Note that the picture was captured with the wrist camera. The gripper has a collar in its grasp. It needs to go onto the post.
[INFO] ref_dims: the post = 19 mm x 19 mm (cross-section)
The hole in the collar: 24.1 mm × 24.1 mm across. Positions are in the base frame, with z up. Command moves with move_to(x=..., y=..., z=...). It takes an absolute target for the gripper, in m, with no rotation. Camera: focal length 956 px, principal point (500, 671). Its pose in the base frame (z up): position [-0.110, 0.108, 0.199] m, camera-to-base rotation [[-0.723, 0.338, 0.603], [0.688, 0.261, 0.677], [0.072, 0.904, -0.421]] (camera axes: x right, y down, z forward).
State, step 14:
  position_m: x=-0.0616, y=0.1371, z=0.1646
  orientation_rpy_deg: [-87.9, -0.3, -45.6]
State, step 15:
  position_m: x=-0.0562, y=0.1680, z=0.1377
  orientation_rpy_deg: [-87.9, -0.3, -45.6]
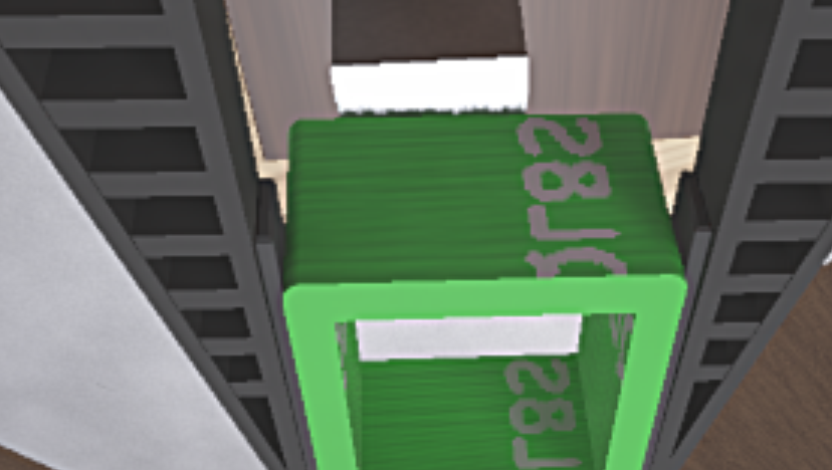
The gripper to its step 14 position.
move_to(x=-0.0616, y=0.1371, z=0.1646)

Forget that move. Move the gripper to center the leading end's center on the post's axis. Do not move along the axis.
move_to(x=-0.0552, y=0.1653, z=0.1377)
